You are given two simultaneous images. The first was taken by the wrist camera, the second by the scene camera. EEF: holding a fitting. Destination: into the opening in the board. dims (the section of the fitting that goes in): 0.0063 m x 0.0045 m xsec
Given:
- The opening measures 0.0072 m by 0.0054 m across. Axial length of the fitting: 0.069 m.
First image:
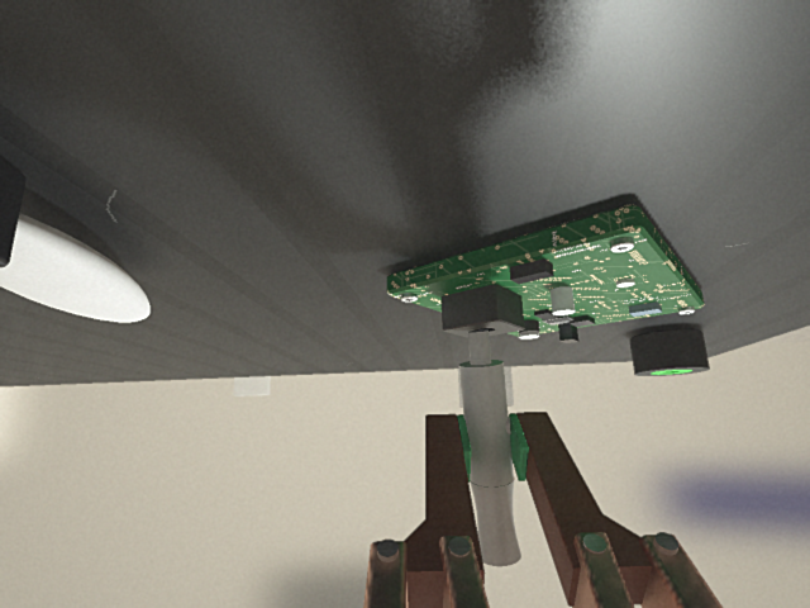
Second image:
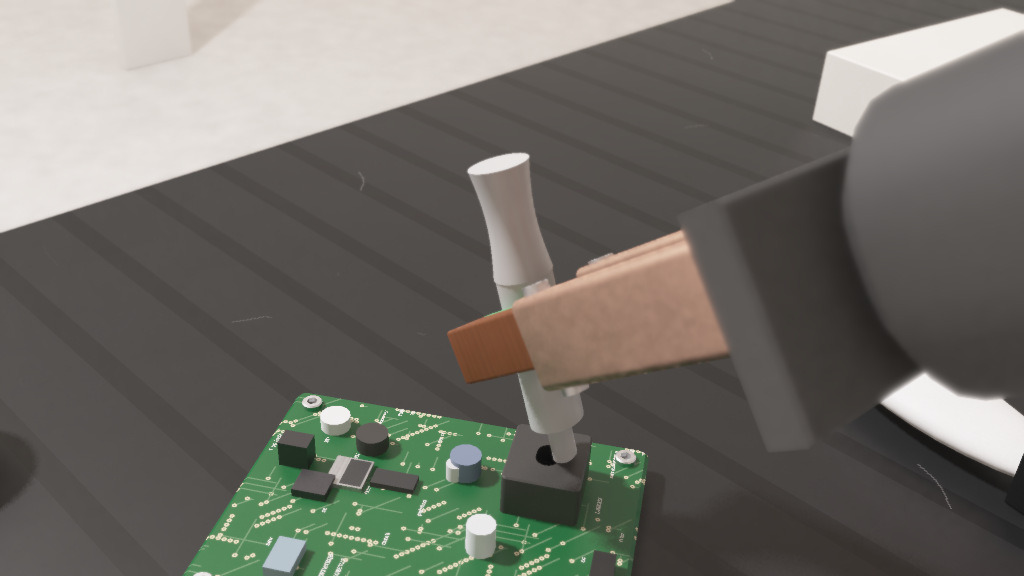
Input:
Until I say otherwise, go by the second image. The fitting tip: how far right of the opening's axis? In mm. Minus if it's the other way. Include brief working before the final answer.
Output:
Leading end at [565, 456], opening at [548, 455]
Gap along the axis ≈ 0.9 mm
Pushed straight in, it lands at [565, 459]
Its miss has a component of 17.5 px right
Scale that way ≈ 4.4 px/mm
Offset = 17.5 / 4.4 = 4.0 mm
Answer: 4.0

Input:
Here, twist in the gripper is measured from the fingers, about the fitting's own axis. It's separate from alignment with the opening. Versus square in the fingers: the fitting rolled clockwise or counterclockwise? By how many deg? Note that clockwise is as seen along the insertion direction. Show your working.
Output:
Across its leading end, its midline runs from [557, 455] to [574, 457]
Square in the fingers, that would run from [559, 453] to [572, 458]
So it's rolled about 17° counterclockwise
Answer: counterclockwise, 17°

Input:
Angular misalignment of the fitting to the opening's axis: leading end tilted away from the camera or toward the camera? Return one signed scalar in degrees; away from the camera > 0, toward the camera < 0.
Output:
-10

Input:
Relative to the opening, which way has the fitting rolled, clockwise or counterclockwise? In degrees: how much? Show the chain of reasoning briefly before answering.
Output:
Across its leading end, its midline runs from [557, 455] to [574, 457]
Matched to the opening, that would run from [555, 456] to [575, 455]
So it's rolled about 21° clockwise
Answer: clockwise, 21°

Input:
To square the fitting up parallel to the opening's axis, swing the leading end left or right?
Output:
left

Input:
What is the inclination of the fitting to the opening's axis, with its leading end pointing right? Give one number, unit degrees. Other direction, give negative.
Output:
16

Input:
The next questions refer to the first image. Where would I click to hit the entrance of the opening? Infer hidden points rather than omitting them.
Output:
[483, 330]

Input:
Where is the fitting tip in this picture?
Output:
[478, 331]

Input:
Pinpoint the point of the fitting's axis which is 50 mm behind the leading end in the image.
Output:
[493, 493]

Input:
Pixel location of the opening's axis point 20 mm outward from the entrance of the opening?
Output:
[488, 396]

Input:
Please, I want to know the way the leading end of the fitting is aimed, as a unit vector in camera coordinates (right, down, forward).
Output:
[-0.10, -0.99, -0.06]

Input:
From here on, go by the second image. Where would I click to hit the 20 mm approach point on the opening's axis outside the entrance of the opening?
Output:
[554, 385]

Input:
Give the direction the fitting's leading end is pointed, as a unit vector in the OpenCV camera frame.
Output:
[0.22, 0.92, 0.34]

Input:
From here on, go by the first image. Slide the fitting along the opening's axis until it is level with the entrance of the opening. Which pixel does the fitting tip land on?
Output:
[477, 328]

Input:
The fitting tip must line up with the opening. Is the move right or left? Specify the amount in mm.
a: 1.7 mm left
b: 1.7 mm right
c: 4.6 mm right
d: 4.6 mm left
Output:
b

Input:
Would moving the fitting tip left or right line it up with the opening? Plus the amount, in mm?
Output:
right, 1.7 mm
